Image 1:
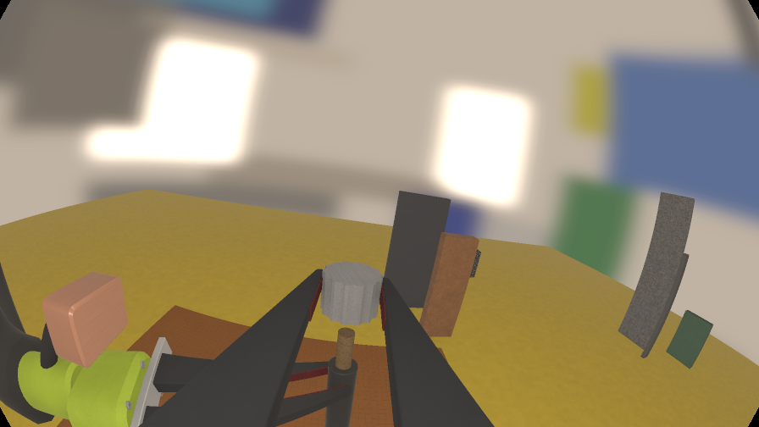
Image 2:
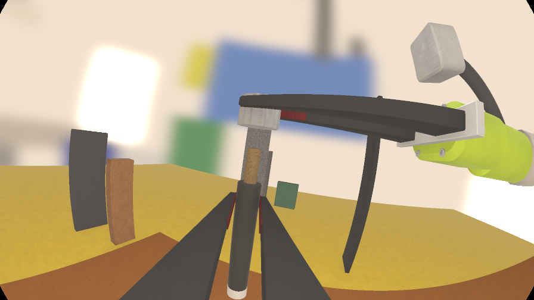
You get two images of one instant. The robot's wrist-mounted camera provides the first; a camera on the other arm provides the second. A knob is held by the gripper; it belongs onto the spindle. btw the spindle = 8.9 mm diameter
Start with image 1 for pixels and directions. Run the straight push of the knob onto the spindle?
Yes. It's lined up and straight, so guide it straight on.
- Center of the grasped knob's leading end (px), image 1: (349, 309)
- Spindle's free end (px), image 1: (346, 332)
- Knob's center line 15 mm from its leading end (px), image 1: (352, 282)
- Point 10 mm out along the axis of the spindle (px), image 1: (348, 316)
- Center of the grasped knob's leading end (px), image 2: (257, 127)
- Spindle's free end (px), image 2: (254, 148)
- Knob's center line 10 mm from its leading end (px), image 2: (259, 112)
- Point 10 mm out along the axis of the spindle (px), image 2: (256, 133)
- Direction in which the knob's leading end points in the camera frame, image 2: [-0.13, 0.99, 0.03]
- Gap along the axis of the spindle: 14.6 mm
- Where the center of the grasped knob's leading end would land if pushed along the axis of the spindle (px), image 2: (254, 148)
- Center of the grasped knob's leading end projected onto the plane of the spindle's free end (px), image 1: (346, 332)
